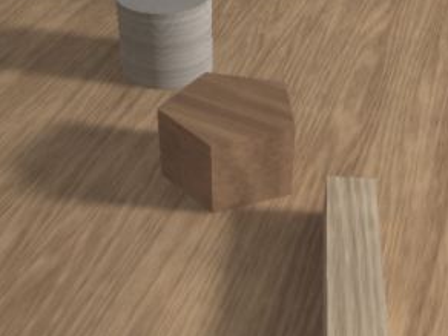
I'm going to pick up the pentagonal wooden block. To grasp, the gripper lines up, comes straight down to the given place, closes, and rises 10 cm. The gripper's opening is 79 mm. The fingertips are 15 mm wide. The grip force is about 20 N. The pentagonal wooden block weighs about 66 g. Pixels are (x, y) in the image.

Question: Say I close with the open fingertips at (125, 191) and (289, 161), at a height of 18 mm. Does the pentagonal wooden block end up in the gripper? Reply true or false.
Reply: false
